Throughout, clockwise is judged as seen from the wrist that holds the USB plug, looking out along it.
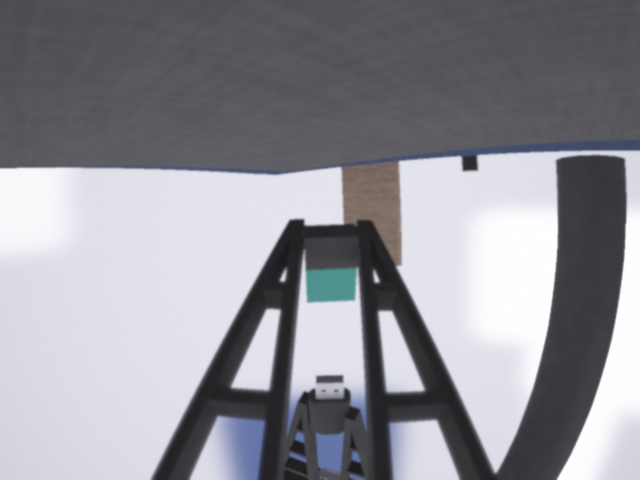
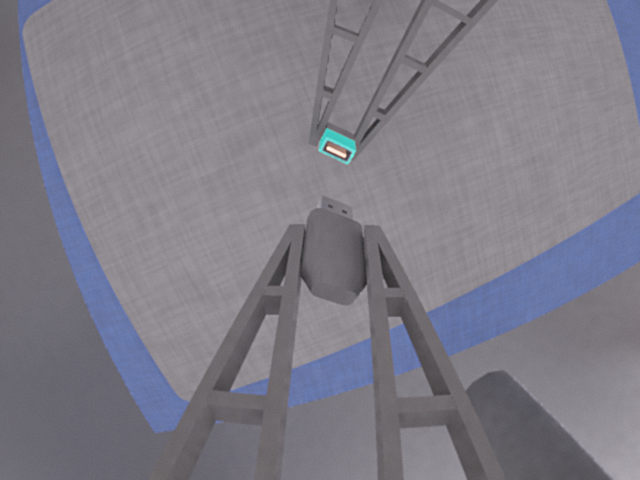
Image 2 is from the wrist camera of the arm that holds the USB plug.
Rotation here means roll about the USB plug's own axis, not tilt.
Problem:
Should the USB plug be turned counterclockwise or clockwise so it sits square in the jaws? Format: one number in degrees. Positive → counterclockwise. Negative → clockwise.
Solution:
24
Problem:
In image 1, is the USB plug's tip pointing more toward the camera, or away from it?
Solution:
toward
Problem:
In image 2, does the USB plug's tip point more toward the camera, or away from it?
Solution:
away
